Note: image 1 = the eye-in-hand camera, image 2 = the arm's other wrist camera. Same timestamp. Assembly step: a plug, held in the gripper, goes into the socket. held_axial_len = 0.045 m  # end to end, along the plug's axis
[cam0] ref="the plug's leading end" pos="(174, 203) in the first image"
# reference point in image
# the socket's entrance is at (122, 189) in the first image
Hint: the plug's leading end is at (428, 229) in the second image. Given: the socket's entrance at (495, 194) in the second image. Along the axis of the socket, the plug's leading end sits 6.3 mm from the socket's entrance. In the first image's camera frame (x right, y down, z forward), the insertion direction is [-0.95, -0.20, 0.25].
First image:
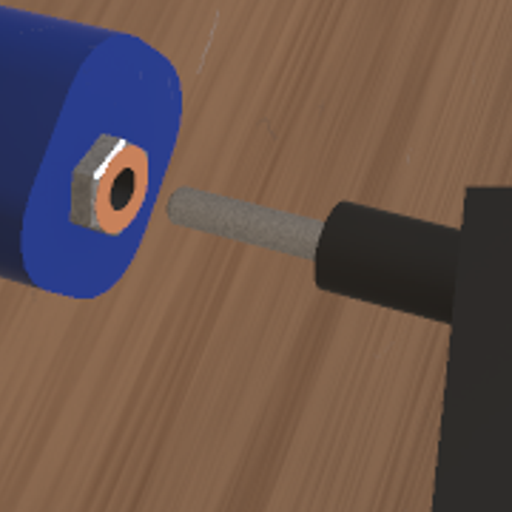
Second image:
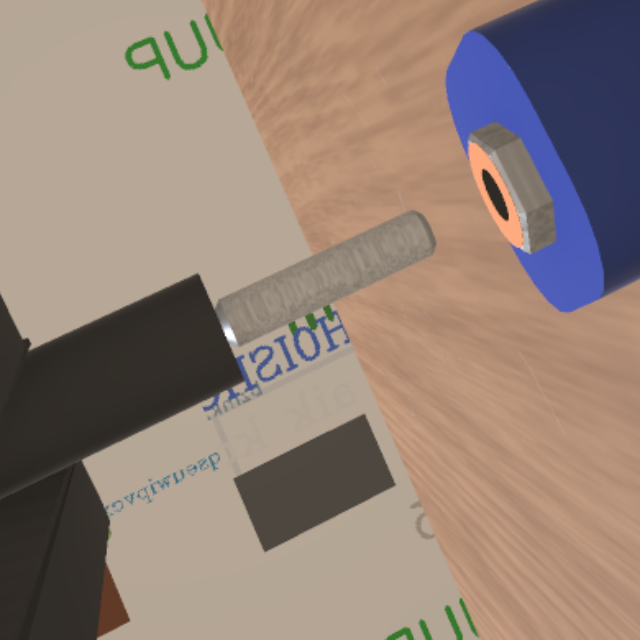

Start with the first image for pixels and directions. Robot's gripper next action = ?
It's lined up and straight, so guide it straight in.

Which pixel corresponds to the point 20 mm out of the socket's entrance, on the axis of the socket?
(296, 234)

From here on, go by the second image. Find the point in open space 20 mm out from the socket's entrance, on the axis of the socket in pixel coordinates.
(270, 300)

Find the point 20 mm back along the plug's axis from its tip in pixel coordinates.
(197, 337)

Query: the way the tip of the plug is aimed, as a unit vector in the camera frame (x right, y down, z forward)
[0.90, -0.39, 0.20]

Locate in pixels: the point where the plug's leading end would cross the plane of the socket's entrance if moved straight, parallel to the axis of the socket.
(497, 197)

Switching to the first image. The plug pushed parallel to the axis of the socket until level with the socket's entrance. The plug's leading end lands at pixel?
(121, 189)
